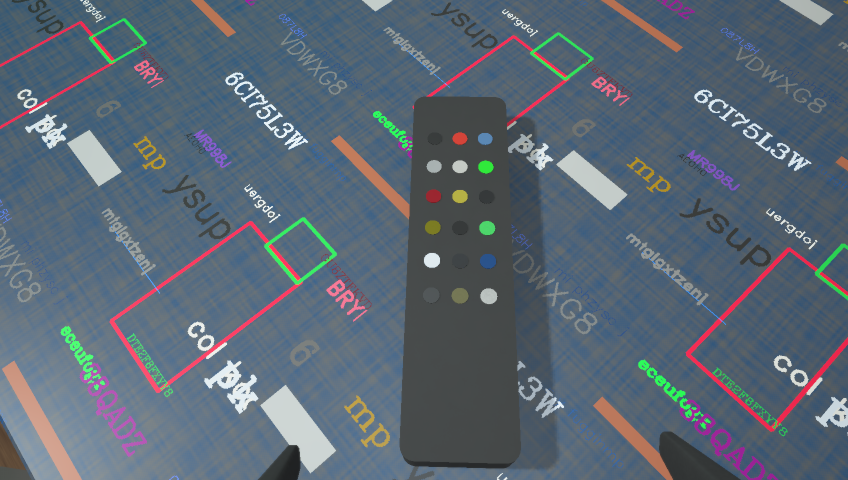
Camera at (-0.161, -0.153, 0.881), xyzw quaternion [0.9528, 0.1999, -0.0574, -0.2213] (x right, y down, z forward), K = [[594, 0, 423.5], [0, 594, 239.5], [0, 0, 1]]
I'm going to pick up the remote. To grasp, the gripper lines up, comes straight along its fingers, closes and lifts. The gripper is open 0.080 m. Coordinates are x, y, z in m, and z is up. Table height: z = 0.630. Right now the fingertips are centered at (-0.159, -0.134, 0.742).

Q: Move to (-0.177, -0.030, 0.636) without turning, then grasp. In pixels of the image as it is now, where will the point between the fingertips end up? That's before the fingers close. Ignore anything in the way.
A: (511, 244)

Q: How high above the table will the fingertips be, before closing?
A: 0.006 m

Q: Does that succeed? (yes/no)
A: no

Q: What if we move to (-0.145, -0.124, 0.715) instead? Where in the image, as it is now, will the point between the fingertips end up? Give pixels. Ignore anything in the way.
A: (534, 449)

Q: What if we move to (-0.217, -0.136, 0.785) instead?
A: (184, 291)

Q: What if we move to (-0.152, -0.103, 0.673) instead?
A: (520, 397)

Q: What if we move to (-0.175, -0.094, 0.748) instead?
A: (480, 262)

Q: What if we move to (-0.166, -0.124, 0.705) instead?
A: (461, 423)

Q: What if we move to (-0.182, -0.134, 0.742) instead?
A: (386, 406)
